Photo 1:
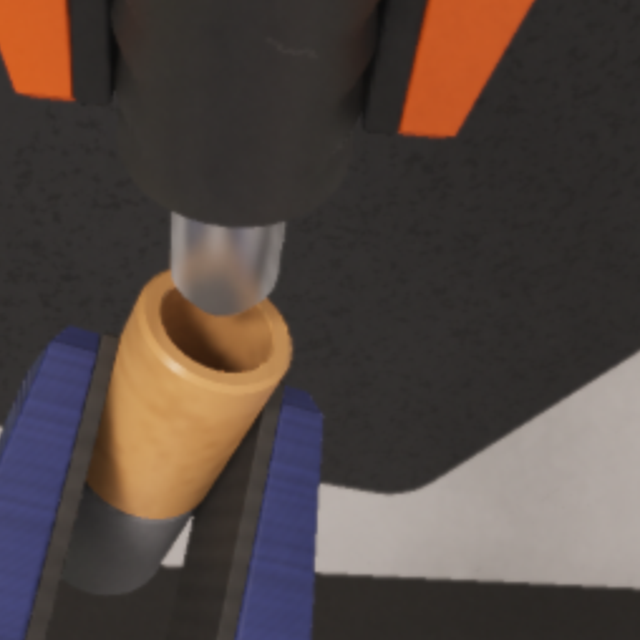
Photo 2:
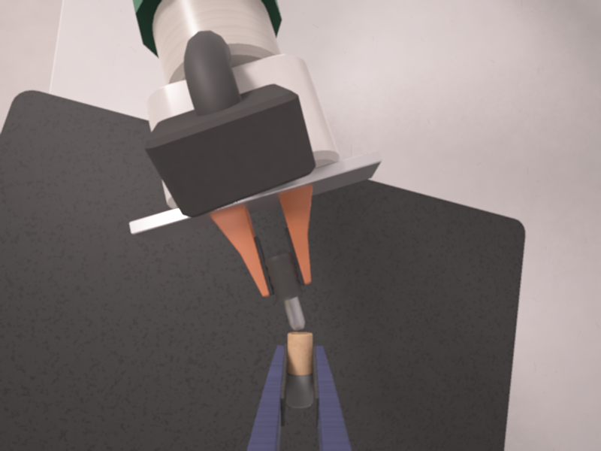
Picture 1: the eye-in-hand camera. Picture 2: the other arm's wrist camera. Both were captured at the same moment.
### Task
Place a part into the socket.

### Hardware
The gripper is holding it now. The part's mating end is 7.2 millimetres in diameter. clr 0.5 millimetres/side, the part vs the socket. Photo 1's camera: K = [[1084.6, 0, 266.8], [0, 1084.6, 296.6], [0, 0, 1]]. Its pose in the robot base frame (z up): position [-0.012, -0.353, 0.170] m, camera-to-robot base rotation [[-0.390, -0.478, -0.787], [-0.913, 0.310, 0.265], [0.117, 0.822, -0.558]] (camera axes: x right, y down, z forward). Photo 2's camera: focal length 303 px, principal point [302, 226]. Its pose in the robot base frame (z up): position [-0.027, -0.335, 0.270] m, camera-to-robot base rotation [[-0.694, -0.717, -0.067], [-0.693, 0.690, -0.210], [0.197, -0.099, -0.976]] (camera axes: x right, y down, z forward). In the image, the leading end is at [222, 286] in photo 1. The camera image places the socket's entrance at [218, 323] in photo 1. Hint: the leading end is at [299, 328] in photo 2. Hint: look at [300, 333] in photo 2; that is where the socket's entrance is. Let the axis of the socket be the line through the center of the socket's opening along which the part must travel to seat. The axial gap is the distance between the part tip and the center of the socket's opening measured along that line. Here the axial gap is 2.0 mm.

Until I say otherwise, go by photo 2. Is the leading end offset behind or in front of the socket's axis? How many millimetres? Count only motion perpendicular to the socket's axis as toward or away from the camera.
Behind, 1.5 mm

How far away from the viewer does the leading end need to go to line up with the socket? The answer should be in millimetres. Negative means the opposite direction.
-1.5

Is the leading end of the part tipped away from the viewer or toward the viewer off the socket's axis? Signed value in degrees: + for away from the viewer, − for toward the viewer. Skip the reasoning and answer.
+11

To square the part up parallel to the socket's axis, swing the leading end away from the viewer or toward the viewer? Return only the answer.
Toward

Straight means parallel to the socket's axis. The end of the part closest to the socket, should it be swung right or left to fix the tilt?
It should be swung left.
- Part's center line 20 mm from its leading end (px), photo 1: [241, 73]
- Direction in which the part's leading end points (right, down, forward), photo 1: [-0.08, 0.56, 0.83]
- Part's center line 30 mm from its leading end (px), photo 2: [280, 266]
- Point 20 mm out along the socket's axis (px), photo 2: [300, 288]
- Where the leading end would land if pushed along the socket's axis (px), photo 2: [299, 333]
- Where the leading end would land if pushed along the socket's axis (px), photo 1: [212, 306]

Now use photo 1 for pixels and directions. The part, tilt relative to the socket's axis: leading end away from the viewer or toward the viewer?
Away

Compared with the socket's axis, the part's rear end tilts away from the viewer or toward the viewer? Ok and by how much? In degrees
Toward, 16°

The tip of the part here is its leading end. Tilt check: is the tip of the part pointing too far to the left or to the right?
right

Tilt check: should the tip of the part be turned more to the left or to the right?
left
